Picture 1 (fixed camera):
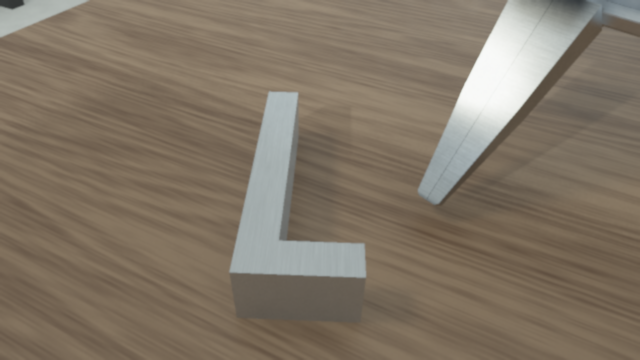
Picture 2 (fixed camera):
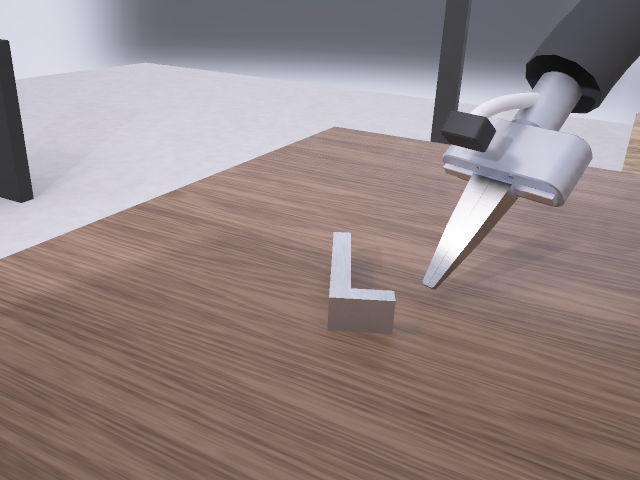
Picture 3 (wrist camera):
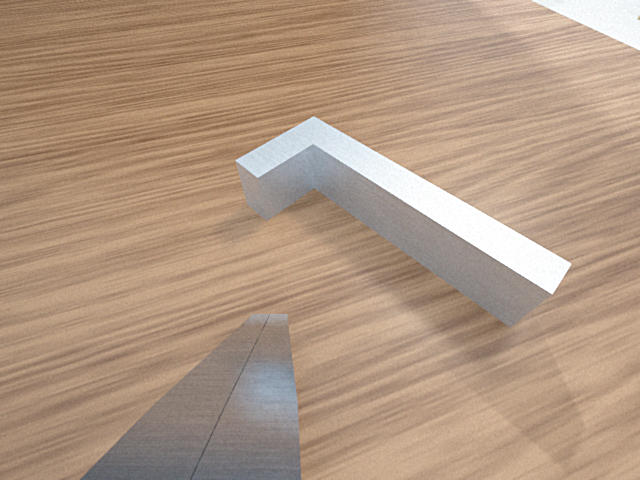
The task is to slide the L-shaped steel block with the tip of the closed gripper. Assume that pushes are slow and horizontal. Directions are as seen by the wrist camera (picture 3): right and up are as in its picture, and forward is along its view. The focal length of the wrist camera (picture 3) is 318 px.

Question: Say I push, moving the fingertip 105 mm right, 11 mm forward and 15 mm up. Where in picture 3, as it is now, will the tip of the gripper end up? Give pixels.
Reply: (523, 275)

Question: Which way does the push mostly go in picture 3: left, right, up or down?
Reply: right

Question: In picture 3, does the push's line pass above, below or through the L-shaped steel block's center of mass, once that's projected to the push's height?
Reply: Below it

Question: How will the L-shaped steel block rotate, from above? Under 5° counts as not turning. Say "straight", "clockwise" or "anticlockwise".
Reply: anticlockwise

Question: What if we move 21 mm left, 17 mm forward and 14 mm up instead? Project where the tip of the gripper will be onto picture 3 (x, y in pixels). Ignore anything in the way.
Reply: (230, 277)
